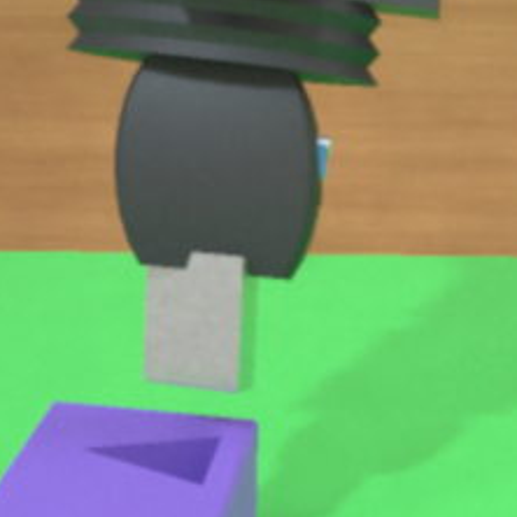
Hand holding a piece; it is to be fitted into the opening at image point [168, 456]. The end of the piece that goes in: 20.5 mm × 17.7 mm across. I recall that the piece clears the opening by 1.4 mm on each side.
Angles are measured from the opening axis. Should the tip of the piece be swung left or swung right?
It should be swung right.
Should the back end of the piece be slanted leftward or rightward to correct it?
It should be slanted leftward.
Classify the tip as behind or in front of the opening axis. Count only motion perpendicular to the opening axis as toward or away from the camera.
behind
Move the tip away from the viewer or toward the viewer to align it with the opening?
toward
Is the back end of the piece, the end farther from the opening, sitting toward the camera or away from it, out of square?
Away from it
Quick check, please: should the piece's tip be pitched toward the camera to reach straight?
No
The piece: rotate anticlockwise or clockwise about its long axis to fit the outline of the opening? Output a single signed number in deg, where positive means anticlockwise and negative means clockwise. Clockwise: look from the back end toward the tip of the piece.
2
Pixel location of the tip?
(211, 388)
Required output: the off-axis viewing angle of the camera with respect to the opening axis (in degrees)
70
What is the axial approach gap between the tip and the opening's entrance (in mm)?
7
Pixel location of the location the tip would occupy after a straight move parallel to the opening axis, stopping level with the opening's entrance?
(211, 426)
